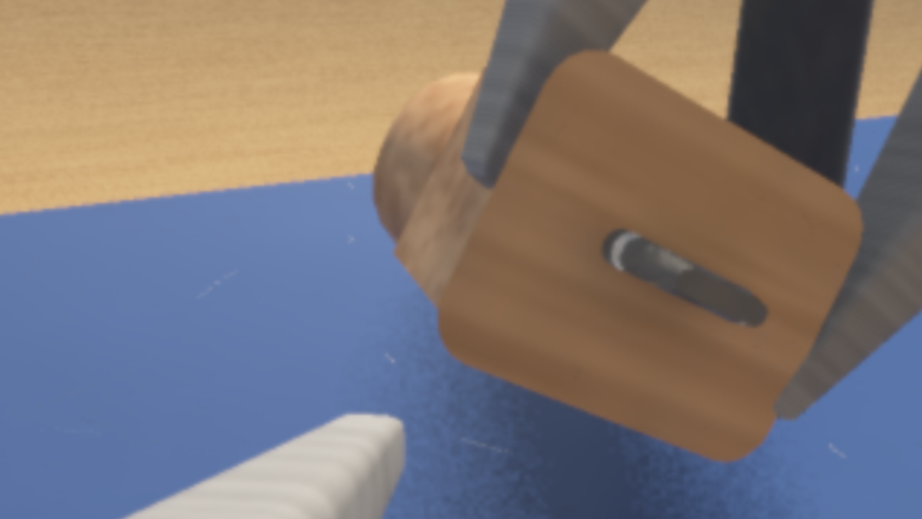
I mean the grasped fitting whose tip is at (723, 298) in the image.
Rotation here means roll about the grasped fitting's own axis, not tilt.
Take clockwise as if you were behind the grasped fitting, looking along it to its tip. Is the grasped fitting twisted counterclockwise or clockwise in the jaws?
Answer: Clockwise
